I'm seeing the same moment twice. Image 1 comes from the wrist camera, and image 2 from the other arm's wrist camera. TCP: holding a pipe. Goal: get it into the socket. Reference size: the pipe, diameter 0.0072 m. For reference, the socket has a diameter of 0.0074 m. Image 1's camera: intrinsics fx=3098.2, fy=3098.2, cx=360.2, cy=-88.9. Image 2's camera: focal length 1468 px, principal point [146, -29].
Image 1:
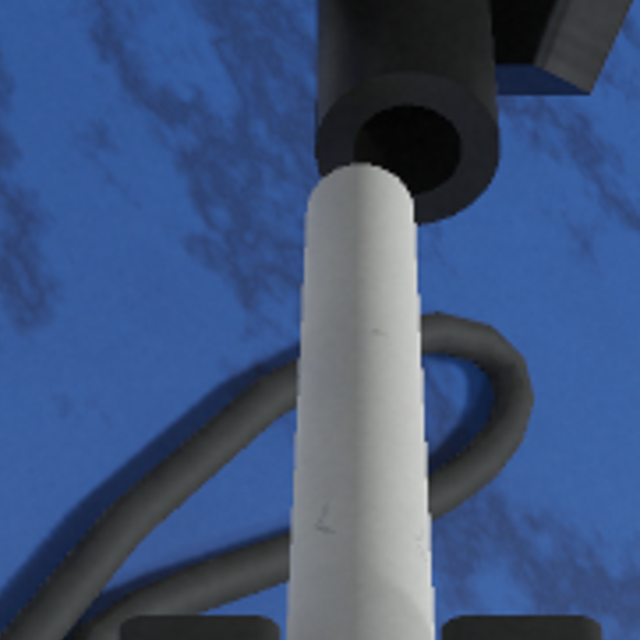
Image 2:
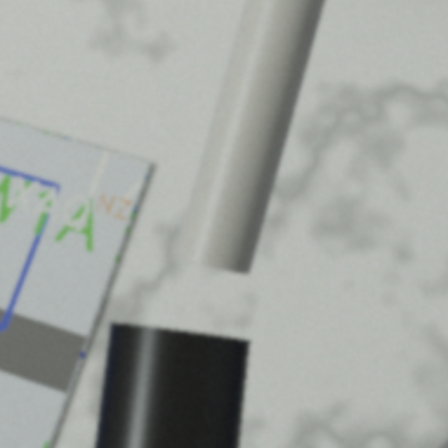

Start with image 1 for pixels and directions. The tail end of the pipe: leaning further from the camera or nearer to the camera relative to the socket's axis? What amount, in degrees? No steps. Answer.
15 deg nearer
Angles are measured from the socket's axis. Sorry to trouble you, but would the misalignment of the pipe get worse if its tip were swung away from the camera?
Yes
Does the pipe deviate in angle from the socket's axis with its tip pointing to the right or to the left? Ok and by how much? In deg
0 deg
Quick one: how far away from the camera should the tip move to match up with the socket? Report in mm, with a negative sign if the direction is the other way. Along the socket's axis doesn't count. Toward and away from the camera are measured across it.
-0.6
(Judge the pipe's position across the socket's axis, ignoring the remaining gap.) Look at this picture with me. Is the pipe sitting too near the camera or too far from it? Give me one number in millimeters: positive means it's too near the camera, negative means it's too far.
-0.6 mm
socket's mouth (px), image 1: [407, 150]
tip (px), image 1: [360, 215]
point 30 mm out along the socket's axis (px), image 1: [416, 433]
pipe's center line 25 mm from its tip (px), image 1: [360, 363]
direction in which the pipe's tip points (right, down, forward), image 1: [0.00, -0.25, 0.97]
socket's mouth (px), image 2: [180, 331]
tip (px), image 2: [212, 261]
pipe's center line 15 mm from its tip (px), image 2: [256, 104]
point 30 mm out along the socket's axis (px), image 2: [217, 7]
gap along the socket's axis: 6.6 mm
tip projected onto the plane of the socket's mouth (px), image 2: [204, 335]
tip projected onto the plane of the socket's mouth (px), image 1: [359, 158]
